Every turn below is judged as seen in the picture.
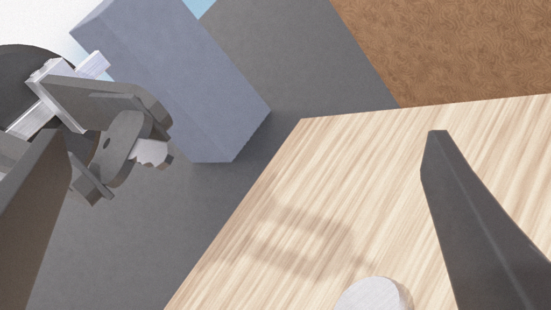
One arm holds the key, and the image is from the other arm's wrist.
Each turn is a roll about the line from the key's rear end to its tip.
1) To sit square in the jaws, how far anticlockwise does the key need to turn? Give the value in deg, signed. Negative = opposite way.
-19
